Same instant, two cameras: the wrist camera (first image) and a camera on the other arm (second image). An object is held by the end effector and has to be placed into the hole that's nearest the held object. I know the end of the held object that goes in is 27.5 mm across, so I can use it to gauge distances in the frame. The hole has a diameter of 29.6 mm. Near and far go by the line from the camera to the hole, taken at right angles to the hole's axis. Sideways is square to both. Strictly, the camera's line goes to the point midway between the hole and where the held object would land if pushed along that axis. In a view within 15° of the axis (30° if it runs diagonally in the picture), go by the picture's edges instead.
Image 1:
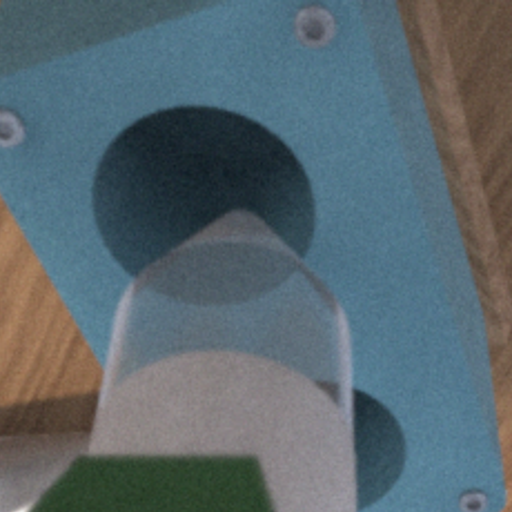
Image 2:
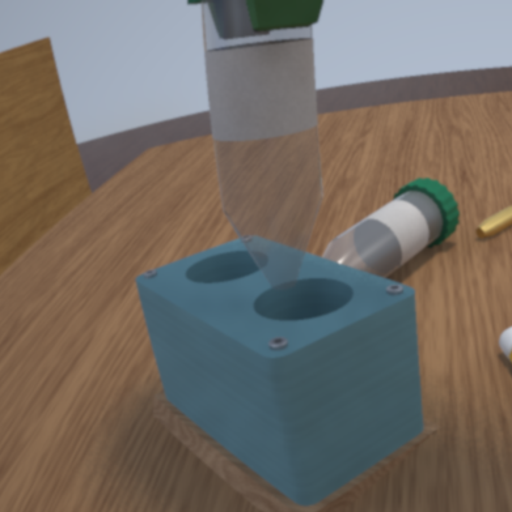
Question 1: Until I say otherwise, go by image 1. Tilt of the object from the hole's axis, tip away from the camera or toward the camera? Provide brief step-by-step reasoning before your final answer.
Tip at (241, 234)
30 mm back along its center line: (230, 375)
If it were straight, that would be at (227, 382)
The difference has a component of 7.3 px toward the camera
At about 6.94 px/mm, that's 7.3 / 6.94 = 1.1 mm
Its rear end leans asin(1.1 / 30) = 2° that way, so its tip points away from the camera
Final answer: Away
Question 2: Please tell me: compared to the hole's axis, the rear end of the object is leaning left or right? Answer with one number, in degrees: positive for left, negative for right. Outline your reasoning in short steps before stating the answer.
Tip at (241, 234)
30 mm back along its center line: (230, 375)
If it were straight, that would be at (227, 382)
The difference has a component of 1.7 px right
At about 8.87 px/mm, that's 1.7 / 8.87 = 0.2 mm
Its rear end leans asin(0.2 / 30) = 0° that way
Final answer: 0
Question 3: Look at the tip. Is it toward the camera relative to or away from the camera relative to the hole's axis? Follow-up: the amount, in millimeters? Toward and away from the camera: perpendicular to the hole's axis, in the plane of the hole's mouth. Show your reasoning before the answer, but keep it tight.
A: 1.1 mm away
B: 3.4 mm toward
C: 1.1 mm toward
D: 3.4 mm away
Image 1: tip at (241, 234), hole at (204, 212)
Image 2: tip at (283, 284), hole at (303, 297)
Let g be the gap along the axis, d the offset away from image 1's camera, and s the offset to the right in image 1
s ≈ 5.1 mm
In image 1 it looks 1.9 mm out along the axis: 0.53 g + 0.85 d - 0.02 s = 1.9
In image 2 it looks 4.5 mm out along the axis: 0.92 g + 0.39 d - 0.04 s = 4.5
Solving: g = 5.6 mm, d = -1.1 mm
Final answer: C
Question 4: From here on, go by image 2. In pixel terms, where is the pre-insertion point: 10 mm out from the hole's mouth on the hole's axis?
(298, 265)
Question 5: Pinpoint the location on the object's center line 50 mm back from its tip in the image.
(263, 108)
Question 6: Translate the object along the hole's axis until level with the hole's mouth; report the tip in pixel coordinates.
(286, 302)
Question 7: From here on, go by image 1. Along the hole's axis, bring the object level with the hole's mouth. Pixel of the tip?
(243, 211)
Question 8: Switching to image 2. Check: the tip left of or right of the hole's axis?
Left
